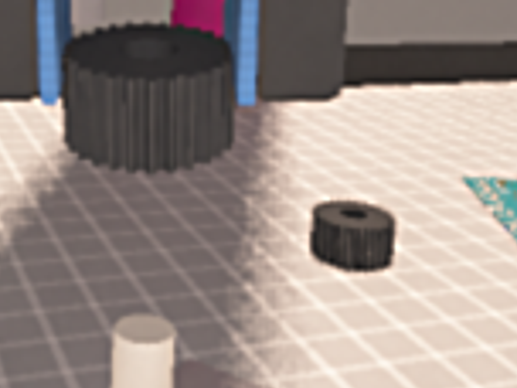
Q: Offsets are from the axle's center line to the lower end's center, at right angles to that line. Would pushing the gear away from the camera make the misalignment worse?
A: Yes

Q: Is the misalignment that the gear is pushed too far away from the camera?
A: Yes

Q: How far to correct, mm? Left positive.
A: -0.6 mm

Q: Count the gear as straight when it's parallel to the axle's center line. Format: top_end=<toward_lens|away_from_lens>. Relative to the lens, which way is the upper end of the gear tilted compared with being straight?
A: top_end=toward_lens

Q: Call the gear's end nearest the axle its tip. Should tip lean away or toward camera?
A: toward

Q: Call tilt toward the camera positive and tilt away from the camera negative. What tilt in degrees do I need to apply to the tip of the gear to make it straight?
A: +9°

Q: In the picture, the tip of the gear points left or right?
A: right

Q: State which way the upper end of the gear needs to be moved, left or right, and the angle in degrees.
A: Right, 3 degrees

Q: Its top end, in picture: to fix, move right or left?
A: right
